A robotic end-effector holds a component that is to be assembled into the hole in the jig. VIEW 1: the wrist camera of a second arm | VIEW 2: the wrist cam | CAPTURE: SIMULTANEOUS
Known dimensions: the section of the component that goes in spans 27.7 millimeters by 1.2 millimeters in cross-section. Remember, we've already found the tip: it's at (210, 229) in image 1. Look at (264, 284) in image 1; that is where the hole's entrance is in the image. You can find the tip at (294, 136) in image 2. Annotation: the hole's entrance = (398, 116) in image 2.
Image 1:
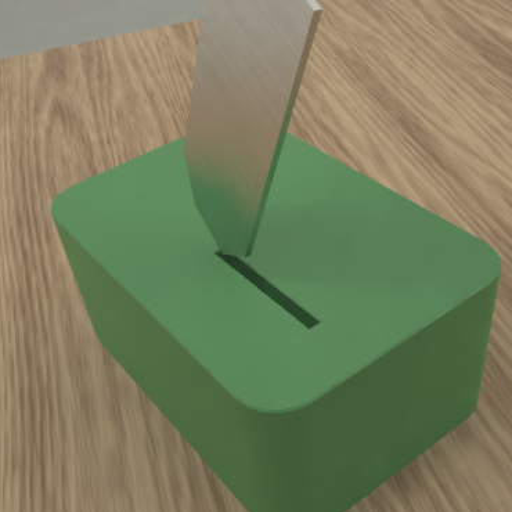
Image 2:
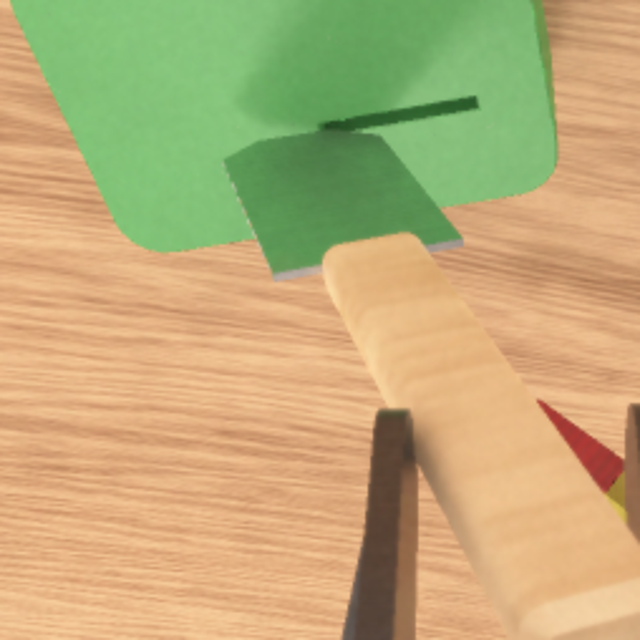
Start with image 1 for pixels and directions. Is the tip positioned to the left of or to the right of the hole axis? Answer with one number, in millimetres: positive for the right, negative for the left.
-8.5
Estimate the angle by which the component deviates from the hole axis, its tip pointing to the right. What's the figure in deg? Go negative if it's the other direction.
-15
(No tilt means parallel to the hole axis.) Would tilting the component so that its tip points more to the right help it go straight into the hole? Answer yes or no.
yes
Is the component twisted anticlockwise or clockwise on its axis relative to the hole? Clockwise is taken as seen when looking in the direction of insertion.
Clockwise
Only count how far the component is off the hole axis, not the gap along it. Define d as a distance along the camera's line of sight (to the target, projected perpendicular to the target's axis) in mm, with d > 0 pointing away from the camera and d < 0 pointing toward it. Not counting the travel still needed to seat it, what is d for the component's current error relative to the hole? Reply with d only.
16.7
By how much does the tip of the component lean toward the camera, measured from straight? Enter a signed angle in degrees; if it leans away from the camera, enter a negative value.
-15°
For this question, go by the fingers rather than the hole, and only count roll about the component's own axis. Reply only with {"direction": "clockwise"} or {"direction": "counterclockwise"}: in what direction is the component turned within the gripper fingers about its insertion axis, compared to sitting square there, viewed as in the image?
{"direction": "counterclockwise"}
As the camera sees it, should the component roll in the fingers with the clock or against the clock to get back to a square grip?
with the clock
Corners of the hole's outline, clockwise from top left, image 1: (214, 252), (225, 246), (320, 321), (309, 328)
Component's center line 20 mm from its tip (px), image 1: (225, 154)
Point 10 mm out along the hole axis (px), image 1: (258, 240)
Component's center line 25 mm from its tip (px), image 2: (323, 183)
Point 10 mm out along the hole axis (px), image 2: (394, 144)
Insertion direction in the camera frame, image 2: [-0.02, -0.70, 0.72]
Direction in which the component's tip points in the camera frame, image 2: [-0.34, -0.53, 0.78]
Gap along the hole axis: 2.3 mm
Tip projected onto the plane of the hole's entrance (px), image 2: (296, 130)
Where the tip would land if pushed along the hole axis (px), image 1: (211, 238)
